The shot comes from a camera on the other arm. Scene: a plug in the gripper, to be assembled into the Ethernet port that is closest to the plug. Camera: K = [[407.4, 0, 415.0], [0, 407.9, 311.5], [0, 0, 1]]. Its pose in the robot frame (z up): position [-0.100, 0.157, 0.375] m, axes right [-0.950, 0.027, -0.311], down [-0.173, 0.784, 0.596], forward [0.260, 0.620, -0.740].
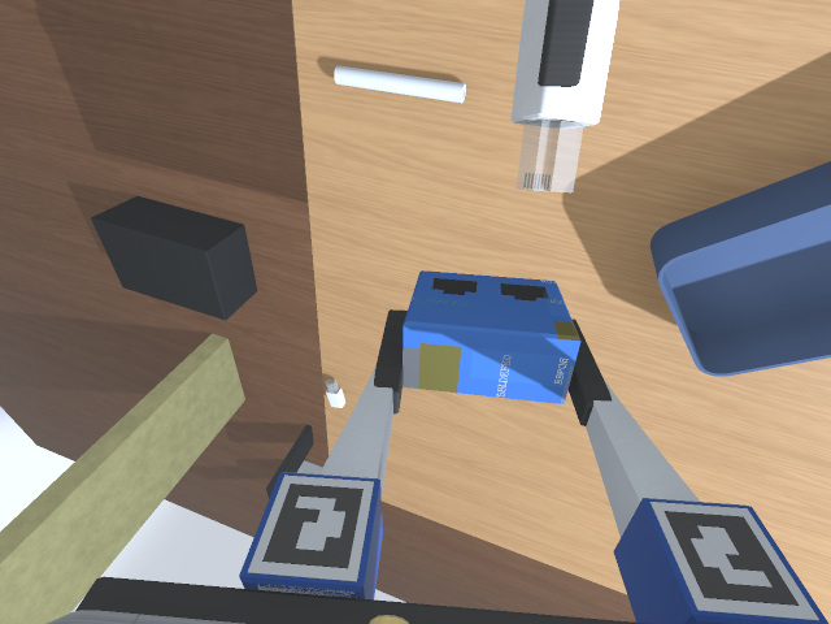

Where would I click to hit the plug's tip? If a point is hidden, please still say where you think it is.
(544, 191)

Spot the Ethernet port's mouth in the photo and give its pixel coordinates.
(523, 290)

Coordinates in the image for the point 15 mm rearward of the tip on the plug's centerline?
(553, 123)

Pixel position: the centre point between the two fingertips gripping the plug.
(548, 88)

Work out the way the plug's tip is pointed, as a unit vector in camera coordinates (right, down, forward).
[-0.06, 0.95, 0.29]

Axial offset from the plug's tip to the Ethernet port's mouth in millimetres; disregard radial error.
26.5 mm

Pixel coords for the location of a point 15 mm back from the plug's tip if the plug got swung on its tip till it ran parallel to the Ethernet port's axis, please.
(556, 122)

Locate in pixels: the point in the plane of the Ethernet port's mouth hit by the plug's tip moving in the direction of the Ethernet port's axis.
(526, 290)

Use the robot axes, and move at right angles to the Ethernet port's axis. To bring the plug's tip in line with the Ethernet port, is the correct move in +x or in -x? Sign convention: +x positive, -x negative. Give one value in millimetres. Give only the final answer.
0.7

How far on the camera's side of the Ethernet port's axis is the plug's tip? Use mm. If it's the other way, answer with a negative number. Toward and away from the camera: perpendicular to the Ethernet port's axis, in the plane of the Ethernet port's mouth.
-0.5

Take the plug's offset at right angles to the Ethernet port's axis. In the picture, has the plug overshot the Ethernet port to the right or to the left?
It has overshot to the right.

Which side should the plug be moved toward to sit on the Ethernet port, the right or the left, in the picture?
left

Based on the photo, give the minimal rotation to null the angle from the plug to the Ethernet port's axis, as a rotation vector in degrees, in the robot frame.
[-11, 0, -2]

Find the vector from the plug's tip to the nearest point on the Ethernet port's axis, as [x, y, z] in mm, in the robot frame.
[0.7, -0.1, 0.5]

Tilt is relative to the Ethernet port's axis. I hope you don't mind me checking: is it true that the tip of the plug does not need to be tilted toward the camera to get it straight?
Yes

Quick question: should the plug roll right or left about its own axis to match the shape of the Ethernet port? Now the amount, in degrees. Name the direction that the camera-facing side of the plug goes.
28° left

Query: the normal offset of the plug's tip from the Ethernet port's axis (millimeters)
0.9
